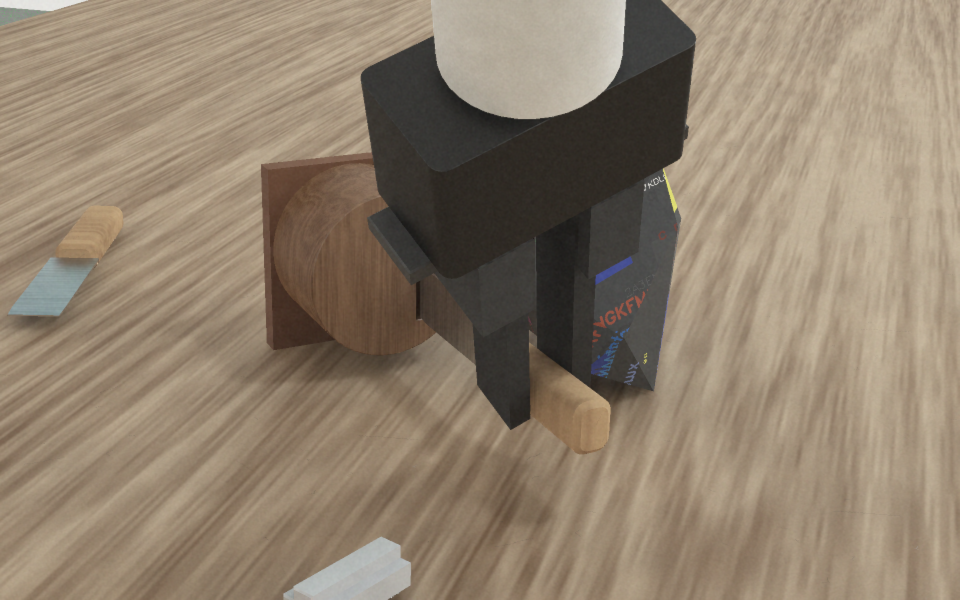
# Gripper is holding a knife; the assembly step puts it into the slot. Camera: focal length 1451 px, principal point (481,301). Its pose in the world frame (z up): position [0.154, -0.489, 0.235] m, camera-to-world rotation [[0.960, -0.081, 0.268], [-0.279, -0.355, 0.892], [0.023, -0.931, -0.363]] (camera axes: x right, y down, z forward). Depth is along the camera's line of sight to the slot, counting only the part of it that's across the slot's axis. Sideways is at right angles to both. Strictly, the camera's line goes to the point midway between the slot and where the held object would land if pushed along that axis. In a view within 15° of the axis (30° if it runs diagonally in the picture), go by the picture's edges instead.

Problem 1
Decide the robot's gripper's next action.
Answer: It's lined up and straight, so slide it straight in.

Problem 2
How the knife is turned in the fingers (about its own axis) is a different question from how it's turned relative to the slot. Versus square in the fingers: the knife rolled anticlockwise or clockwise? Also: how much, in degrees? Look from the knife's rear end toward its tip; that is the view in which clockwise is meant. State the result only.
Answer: 20° clockwise

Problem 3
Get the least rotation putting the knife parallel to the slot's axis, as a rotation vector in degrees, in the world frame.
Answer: [0, 0, 0]

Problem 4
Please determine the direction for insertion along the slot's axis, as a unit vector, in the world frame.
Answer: [-0.18, 0.98, 0.00]

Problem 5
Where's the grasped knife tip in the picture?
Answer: (420,291)

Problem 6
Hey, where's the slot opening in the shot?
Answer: (420,291)

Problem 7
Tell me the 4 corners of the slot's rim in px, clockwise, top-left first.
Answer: (417,262), (423,261), (423,318), (416,319)

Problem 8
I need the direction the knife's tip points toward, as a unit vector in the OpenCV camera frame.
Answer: [-0.45, -0.33, 0.83]

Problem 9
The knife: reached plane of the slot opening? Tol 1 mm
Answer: Yes

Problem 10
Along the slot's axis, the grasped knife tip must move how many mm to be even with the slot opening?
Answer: 0.4 mm

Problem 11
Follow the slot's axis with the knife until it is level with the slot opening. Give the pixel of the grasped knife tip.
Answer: (420,291)

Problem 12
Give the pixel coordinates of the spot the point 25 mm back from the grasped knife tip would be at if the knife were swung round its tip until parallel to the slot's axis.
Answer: (448,313)
